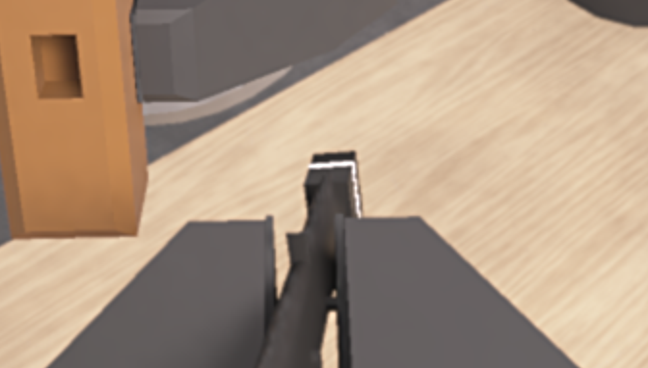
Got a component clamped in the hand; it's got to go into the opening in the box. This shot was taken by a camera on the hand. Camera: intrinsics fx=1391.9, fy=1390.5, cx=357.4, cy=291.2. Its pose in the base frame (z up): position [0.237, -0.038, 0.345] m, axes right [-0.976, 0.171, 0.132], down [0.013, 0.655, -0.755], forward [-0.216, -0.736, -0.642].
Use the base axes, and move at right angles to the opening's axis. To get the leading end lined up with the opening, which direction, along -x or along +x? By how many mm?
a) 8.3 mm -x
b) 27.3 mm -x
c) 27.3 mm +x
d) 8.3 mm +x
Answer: c

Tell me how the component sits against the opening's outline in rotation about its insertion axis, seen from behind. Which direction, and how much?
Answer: Counterclockwise, 6 degrees

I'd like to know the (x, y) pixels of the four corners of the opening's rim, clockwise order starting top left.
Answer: (29, 36), (75, 35), (82, 99), (37, 100)

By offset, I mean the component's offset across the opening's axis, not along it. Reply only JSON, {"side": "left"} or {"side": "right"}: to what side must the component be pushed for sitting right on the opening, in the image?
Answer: {"side": "left"}

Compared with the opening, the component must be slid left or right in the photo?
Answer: Left

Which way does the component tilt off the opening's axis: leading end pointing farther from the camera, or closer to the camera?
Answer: Farther

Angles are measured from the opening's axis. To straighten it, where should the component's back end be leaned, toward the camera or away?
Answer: It should be leaned away from the camera.

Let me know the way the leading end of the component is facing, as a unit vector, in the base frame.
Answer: [-0.28, -0.93, -0.23]

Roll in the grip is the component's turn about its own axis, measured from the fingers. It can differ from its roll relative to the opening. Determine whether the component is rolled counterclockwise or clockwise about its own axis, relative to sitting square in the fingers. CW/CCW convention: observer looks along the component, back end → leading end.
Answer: Counterclockwise

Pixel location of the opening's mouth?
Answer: (56, 68)

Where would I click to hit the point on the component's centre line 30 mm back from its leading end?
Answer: (297, 334)

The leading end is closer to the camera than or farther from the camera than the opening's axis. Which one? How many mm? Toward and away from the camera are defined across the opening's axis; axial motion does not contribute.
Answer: Farther, 1.4 mm

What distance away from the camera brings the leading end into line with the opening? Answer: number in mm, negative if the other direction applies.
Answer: -1.4

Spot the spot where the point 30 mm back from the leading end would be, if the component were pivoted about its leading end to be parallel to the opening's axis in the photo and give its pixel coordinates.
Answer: (351, 361)

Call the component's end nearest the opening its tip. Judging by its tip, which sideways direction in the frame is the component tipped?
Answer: Right

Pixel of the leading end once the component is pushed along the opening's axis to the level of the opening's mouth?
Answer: (334, 125)

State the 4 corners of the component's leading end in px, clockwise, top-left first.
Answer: (313, 152), (356, 149), (363, 211), (321, 214)

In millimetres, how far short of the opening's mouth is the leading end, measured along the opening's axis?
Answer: 13.0 mm

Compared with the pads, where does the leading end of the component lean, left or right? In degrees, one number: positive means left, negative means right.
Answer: -8

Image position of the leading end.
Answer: (338, 182)

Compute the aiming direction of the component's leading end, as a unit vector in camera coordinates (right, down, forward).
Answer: [0.09, -0.44, 0.89]

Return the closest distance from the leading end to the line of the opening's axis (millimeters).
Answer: 27.9 mm
